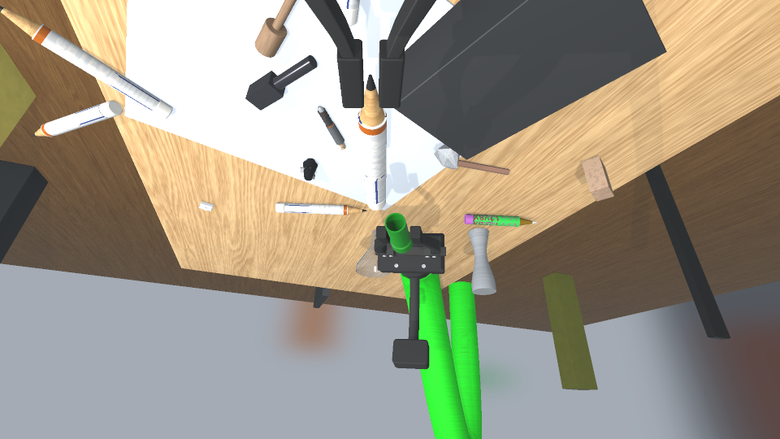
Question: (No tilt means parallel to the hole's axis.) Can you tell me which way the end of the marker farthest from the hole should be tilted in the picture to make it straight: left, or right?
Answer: Left
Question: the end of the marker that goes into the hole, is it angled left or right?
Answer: left
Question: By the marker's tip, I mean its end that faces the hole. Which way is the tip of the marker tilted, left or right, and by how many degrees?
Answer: Left, 8 degrees
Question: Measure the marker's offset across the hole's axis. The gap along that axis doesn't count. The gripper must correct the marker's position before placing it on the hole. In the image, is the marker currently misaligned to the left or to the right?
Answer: To the left
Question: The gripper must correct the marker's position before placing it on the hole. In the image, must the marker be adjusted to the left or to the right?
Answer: To the right
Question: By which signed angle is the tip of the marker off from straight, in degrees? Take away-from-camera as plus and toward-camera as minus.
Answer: +5°
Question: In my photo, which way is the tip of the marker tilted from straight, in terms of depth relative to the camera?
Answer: Away from the camera
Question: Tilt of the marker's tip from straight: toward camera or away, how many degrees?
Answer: Away, 5°
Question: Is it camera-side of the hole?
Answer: No.
